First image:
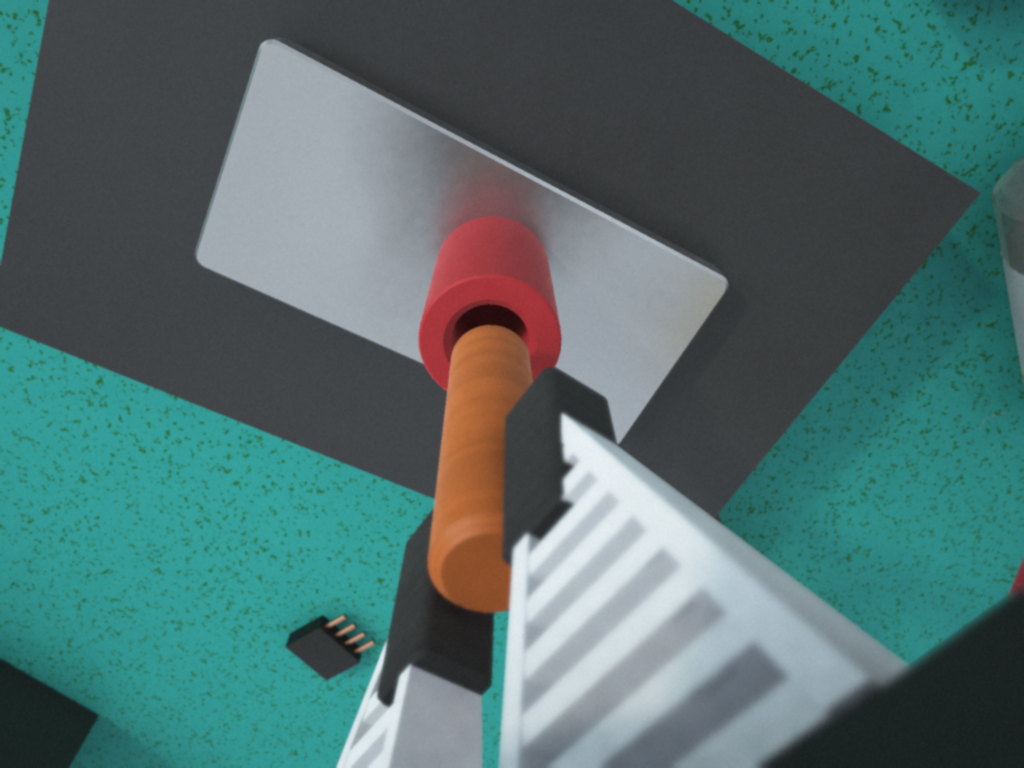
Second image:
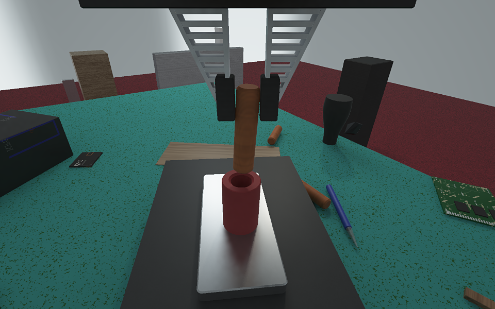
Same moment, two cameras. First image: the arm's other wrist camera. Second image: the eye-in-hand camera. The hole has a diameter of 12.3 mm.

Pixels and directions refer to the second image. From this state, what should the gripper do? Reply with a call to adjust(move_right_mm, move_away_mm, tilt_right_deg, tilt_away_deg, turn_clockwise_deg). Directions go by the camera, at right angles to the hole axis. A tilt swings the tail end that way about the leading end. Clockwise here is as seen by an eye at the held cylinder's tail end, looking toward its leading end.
adjust(-0.8, -0.3, -2, 0, 0)
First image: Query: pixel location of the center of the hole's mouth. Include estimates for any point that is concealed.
(490, 343)
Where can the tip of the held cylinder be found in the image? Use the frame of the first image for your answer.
(490, 358)
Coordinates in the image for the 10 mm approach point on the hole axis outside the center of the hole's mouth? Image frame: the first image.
(489, 373)
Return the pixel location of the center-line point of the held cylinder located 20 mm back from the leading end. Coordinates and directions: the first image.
(490, 425)
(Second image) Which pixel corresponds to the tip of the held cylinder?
(243, 169)
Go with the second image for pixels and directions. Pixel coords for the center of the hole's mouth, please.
(241, 179)
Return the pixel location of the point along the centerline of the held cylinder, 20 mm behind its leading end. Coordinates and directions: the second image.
(245, 137)
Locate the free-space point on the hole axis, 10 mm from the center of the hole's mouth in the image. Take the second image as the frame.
(241, 164)
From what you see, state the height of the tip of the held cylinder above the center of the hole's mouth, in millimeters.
6.9 mm
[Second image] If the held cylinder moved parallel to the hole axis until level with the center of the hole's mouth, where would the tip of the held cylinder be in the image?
(242, 179)
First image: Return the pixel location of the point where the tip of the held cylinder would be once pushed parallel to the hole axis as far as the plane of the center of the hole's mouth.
(491, 338)
